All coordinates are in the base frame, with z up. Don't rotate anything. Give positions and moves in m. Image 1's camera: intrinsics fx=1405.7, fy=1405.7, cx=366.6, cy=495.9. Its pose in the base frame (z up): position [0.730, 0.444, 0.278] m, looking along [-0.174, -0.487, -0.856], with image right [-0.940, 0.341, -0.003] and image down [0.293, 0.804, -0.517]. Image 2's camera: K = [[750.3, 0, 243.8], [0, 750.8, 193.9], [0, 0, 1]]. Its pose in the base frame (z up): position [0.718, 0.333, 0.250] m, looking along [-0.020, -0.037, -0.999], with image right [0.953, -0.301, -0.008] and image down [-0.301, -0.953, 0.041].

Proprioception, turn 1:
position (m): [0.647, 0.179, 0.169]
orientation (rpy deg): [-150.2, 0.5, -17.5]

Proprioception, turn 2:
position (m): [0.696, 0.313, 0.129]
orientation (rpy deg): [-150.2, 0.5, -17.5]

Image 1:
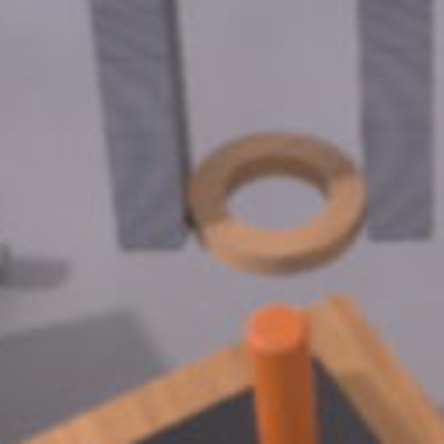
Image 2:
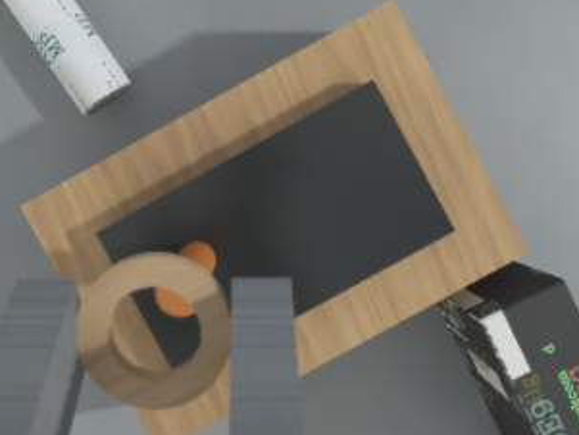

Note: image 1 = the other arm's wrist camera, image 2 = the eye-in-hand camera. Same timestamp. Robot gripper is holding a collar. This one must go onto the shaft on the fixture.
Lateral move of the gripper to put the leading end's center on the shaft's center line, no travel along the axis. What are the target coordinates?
[0.698, 0.314, 0.129]
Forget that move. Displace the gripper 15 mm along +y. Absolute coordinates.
[0.696, 0.328, 0.129]
